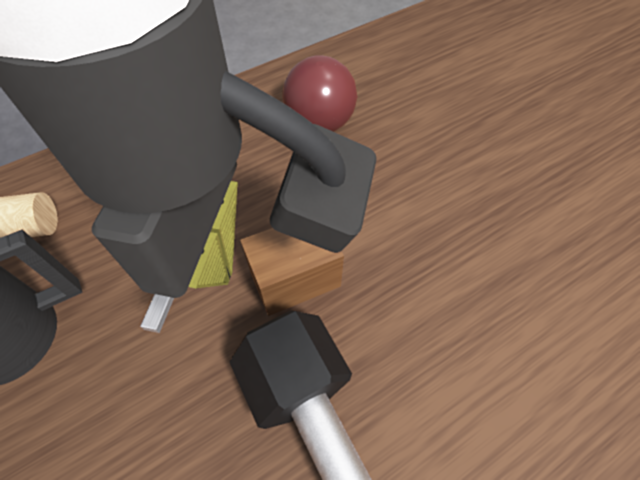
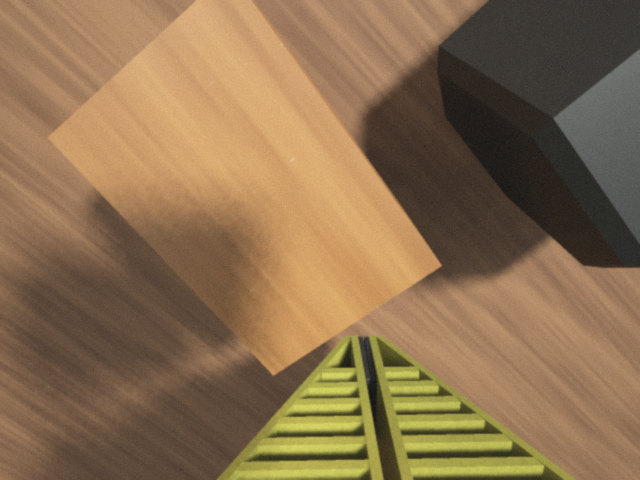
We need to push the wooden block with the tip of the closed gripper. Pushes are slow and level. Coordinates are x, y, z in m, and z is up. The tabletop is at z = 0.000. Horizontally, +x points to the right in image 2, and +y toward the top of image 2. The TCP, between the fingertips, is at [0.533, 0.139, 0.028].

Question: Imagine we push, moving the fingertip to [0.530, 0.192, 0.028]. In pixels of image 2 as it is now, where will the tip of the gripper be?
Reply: [357, 159]

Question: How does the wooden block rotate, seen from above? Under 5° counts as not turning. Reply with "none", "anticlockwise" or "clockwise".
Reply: anticlockwise

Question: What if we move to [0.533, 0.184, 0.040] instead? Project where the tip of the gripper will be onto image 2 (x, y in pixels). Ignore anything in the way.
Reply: [376, 206]

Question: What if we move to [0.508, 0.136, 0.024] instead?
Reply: [270, 364]
